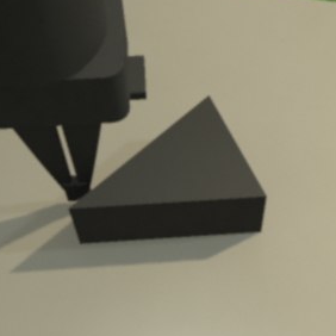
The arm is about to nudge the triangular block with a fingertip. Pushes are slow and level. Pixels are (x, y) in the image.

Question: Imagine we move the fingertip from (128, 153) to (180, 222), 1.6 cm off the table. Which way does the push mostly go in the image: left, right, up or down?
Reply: down

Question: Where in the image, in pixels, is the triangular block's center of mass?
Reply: (183, 184)

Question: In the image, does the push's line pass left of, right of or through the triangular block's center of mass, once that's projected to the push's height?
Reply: Left of it

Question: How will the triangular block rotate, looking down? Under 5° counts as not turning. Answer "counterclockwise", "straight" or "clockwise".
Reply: counterclockwise
